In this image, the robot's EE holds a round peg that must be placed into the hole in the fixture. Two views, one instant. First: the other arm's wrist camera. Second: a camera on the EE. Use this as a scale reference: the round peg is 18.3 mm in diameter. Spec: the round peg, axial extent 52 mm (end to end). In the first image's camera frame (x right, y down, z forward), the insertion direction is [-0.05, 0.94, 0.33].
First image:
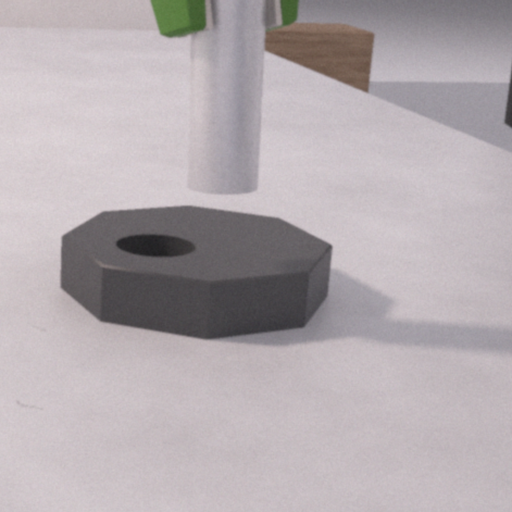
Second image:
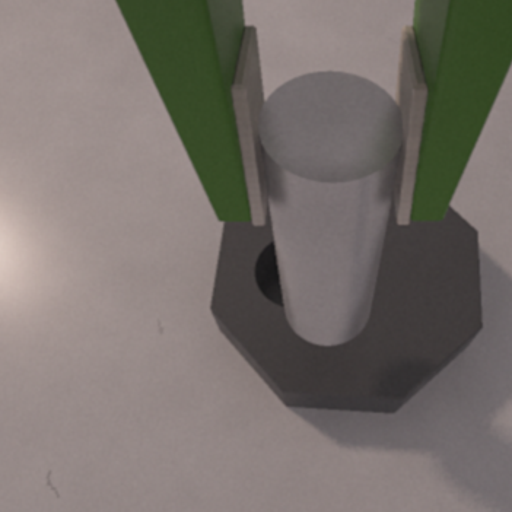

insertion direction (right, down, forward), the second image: [-0.05, 0.36, 0.93]
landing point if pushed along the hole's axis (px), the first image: (217, 262)
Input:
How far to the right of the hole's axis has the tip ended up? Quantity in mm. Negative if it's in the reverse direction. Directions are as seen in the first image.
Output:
16.6
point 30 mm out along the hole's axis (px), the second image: (291, 203)
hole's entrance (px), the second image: (296, 270)
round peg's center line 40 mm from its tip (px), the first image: (228, 27)
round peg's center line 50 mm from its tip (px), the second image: (331, 133)
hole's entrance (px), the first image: (155, 245)
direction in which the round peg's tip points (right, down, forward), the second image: [-0.04, 0.40, 0.92]
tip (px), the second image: (327, 305)
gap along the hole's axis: 20.3 mm
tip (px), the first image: (222, 186)
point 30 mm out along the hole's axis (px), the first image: (161, 136)
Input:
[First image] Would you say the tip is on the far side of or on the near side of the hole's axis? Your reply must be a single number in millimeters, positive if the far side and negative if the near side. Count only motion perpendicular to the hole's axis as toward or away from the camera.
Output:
-12.3
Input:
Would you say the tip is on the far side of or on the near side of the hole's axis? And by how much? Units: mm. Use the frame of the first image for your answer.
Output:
near side, 12.3 mm
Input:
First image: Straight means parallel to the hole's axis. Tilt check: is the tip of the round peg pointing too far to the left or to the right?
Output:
right
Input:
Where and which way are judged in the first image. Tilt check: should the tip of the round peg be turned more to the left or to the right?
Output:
left
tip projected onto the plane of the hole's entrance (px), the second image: (325, 339)
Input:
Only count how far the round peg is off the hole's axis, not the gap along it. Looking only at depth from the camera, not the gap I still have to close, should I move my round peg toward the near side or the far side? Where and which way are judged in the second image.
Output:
Toward the far side.
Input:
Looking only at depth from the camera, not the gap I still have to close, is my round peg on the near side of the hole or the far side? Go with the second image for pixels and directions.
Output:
It's on the near side.
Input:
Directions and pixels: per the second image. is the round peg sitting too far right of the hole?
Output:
yes
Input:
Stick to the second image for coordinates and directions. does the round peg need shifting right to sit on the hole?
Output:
no
